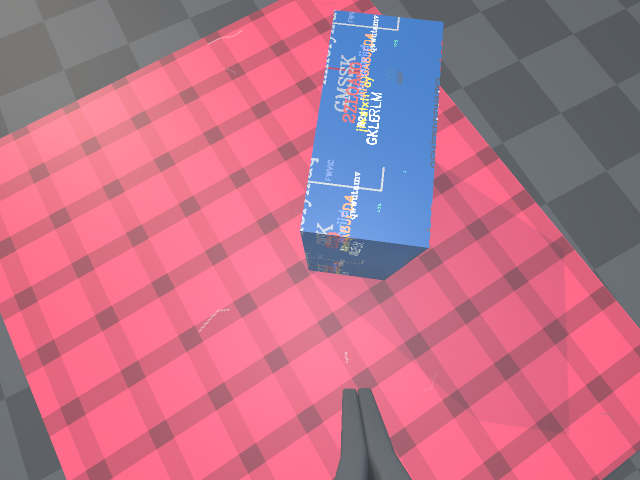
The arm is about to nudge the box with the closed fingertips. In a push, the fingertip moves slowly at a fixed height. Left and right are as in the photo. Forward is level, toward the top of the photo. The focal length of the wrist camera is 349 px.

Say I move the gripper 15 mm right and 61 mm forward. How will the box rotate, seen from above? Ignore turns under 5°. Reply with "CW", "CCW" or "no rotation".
CCW

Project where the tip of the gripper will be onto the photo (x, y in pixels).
(397, 209)

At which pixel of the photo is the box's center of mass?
(363, 168)

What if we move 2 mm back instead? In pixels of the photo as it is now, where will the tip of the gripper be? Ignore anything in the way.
(357, 418)
